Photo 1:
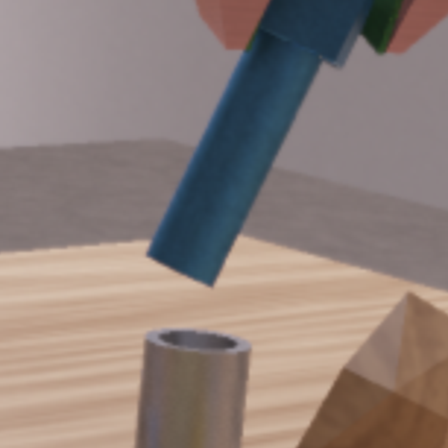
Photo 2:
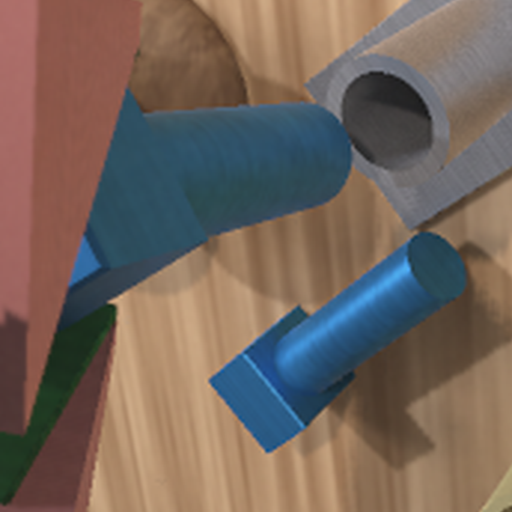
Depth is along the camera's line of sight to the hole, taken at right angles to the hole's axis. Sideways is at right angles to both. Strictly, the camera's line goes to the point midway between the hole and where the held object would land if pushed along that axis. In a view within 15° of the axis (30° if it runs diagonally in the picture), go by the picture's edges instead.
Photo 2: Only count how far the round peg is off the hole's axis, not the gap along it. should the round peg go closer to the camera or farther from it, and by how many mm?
closer to the camera, 5 mm
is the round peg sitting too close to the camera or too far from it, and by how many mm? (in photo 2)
too far from the camera, 5 mm
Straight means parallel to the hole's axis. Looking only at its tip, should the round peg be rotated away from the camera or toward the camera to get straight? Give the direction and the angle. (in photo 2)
Toward the camera, 19°
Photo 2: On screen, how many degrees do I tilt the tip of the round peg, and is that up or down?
10°, up
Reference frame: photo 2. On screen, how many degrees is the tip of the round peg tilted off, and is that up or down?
10°, down
